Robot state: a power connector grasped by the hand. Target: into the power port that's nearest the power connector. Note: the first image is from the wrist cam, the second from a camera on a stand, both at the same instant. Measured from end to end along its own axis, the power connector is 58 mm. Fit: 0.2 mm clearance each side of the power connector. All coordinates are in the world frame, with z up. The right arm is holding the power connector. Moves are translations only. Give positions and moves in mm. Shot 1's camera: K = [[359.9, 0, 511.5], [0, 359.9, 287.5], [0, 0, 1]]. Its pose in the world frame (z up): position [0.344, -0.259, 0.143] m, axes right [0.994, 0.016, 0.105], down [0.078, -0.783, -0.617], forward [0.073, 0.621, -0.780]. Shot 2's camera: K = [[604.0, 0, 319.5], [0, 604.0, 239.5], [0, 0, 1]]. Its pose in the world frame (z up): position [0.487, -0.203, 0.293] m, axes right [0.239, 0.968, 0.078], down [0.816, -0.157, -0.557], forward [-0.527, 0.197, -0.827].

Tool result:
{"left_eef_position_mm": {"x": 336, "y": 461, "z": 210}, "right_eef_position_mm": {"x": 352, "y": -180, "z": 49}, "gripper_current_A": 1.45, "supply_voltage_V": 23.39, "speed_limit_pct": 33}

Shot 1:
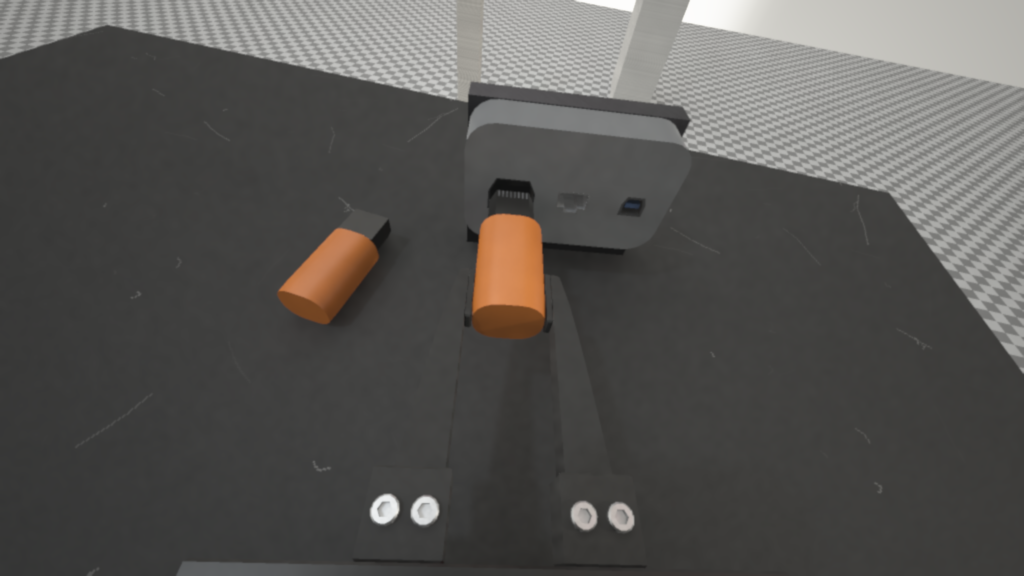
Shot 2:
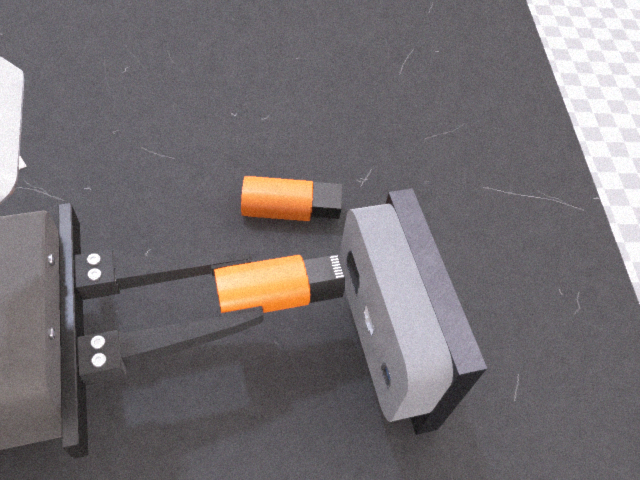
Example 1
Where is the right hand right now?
{"x": 352, "y": -180, "z": 49}
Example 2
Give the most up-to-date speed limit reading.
33%
